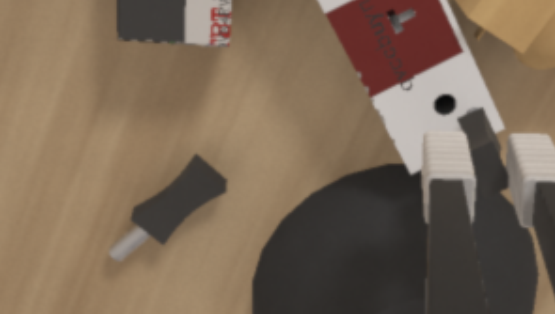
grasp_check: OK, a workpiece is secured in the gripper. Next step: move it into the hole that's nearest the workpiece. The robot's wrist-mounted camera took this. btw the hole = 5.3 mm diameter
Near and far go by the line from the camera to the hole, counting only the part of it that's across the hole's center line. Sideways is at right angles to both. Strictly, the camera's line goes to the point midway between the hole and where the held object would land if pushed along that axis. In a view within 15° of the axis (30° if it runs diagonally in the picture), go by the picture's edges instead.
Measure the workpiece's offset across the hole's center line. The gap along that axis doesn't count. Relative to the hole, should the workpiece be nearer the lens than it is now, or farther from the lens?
Nearer

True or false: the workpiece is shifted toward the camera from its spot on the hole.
False

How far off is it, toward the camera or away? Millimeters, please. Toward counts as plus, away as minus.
-6 mm

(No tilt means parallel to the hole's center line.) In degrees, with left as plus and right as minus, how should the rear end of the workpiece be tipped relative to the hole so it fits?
-5°

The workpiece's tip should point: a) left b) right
a

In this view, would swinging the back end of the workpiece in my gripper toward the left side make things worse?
Yes

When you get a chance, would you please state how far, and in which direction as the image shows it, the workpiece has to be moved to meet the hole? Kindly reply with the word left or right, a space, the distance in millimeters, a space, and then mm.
left 5 mm

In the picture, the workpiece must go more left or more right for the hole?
More left

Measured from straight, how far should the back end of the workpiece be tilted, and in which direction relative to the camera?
9°, away from the camera

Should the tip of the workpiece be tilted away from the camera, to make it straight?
No

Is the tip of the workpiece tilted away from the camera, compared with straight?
Yes
